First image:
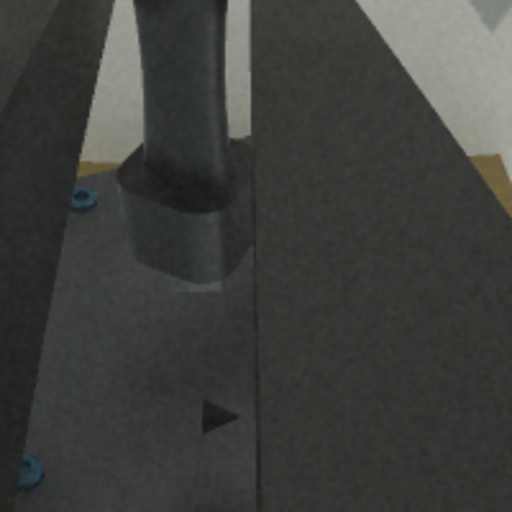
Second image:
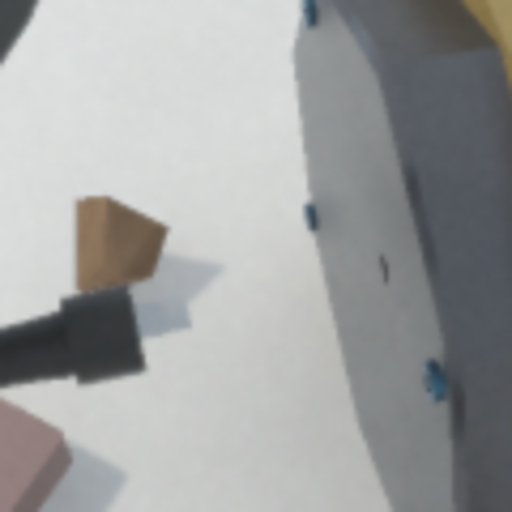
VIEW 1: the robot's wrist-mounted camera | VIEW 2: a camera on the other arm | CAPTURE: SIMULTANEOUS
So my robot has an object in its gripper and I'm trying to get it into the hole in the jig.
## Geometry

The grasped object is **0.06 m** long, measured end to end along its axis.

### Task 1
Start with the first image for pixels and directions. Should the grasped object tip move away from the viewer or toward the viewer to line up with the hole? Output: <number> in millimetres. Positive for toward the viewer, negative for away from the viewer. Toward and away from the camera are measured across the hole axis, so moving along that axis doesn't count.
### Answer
0

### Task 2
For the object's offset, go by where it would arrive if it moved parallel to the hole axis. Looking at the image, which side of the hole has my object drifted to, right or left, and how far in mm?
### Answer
Left, 1 mm

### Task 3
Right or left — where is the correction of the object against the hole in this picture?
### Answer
Right

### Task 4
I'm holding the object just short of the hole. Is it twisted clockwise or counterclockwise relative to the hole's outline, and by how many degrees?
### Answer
Clockwise, 27 degrees.

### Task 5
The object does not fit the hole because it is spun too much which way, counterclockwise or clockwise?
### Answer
clockwise
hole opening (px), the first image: [215, 416]
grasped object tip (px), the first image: [196, 281]
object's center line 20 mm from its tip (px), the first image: [187, 144]
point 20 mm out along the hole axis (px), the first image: [209, 328]
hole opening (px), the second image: [384, 267]
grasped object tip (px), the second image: [189, 317]
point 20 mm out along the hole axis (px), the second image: [247, 296]
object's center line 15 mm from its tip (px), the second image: [85, 339]
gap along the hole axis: 29 mm
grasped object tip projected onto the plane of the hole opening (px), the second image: [386, 275]
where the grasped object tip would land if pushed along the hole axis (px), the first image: [206, 415]
